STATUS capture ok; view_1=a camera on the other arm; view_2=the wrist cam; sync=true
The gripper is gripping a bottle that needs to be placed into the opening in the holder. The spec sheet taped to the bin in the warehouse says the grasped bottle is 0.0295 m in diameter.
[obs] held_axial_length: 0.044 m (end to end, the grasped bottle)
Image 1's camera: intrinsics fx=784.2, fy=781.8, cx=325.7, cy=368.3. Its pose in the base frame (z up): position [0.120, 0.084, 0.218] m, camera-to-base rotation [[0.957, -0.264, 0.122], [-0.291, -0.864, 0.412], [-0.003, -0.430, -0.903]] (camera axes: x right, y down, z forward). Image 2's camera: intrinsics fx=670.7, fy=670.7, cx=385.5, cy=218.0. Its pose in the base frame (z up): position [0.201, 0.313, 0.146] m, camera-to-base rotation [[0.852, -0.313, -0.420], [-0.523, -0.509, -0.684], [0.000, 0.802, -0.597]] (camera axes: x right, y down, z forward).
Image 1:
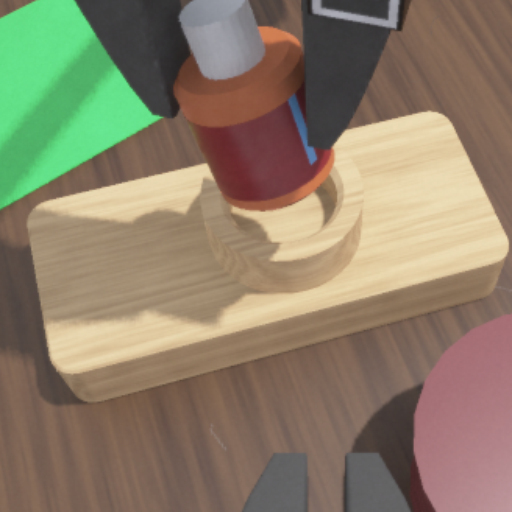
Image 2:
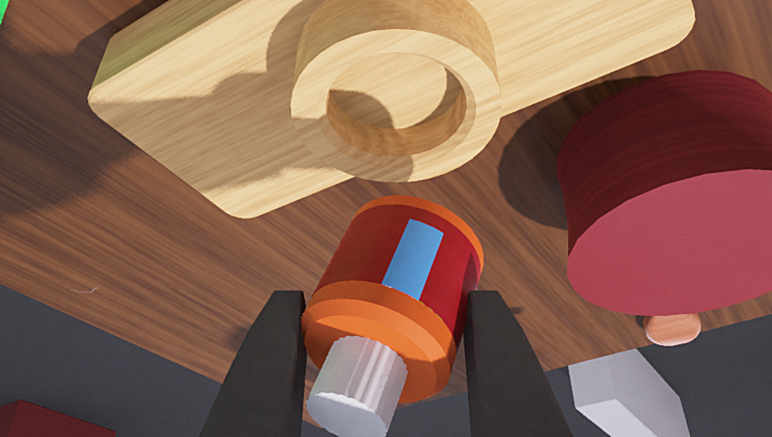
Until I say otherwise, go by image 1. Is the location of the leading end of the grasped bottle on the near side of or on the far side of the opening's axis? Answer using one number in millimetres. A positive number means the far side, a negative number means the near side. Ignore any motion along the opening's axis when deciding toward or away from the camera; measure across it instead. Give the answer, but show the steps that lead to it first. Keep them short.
Image 1: leading end at (279, 176), opening at (281, 192)
Image 2: leading end at (417, 242), opening at (396, 115)
Let g be the gap along the axis, d the offset away from image 1's camera, and s the offset to the right in image 1
s ≈ -0.3 mm
In image 1 it looks 3.9 mm out along the axis: 0.62 g + 0.78 d = 3.9
In image 2 it looks 27.1 mm out along the axis: 0.7 g - 0.67 d - 0.23 s = 27.1
Solving: g = 24.6 mm, d = -14.6 mm
Answer: -14.6

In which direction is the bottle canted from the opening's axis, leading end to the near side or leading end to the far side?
near side

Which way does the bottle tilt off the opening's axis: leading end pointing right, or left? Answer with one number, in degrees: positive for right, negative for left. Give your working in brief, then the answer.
Leading end at (279, 176)
30 mm back along its center line: (236, 67)
If it were straight, that would be at (271, 84)
The difference has a component of 33.8 px left
At about 4.66 px/mm, that's 33.8 / 4.66 = 7.3 mm
Its rear end leans asin(7.3 / 30) = 14° that way, so its leading end points right
Answer: +14
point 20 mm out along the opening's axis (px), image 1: (277, 143)
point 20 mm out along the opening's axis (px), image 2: (397, 185)
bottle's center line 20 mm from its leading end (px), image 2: (389, 312)
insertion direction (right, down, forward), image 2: [0.00, -0.80, 0.60]
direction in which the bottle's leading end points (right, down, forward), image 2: [0.31, -0.66, 0.68]
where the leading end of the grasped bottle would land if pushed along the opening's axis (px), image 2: (414, 156)
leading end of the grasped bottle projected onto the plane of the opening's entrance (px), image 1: (284, 234)
